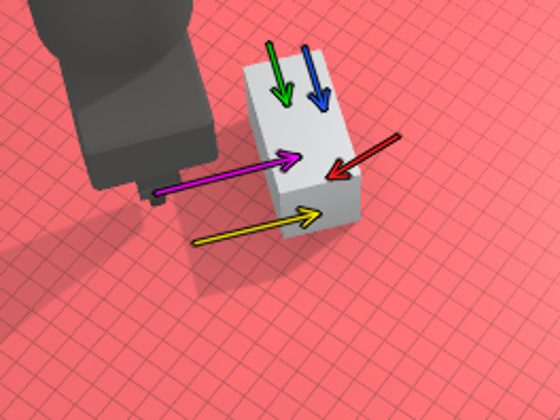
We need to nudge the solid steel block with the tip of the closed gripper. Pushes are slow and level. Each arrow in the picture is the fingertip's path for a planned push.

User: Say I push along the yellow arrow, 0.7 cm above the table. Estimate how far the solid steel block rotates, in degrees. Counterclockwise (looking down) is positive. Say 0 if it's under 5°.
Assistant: 29
